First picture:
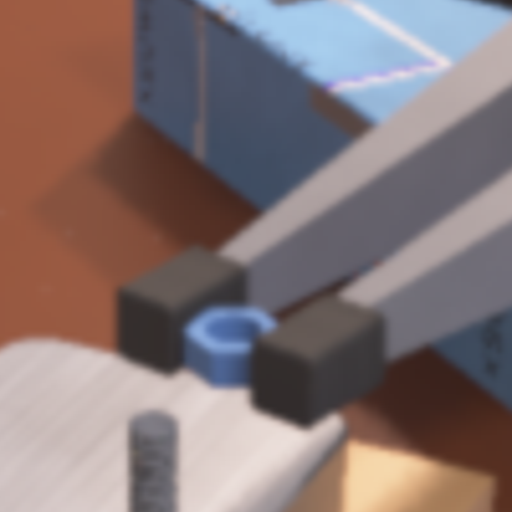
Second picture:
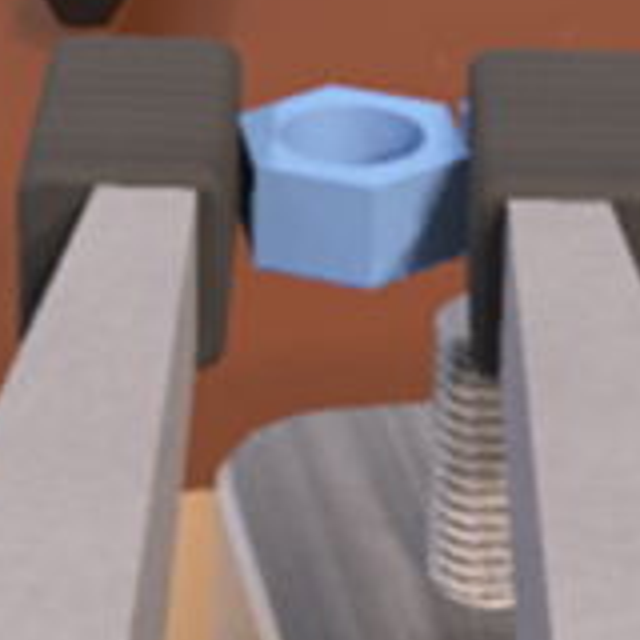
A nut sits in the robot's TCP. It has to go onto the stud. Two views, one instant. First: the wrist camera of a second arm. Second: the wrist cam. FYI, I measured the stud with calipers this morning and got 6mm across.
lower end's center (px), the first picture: (234, 369)
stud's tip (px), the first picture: (153, 421)
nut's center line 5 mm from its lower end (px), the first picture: (234, 330)
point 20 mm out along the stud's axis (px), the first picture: (153, 266)
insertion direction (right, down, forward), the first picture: [0.02, 0.89, 0.46]
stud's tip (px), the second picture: (498, 318)
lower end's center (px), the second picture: (349, 238)
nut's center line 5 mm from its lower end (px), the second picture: (352, 136)
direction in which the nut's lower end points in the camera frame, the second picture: [0.00, 0.95, 0.30]
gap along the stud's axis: 7.0 mm
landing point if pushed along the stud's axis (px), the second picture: (346, 373)
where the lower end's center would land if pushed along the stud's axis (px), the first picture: (233, 422)
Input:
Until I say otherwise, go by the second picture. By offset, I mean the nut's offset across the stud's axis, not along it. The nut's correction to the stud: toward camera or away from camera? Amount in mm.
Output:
Away from camera, 5.9 mm.
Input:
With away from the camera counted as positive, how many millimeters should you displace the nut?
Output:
5.9 mm
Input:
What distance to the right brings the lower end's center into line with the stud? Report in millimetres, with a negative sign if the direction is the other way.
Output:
7.0
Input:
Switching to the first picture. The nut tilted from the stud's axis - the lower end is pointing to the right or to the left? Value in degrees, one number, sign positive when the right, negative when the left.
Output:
1
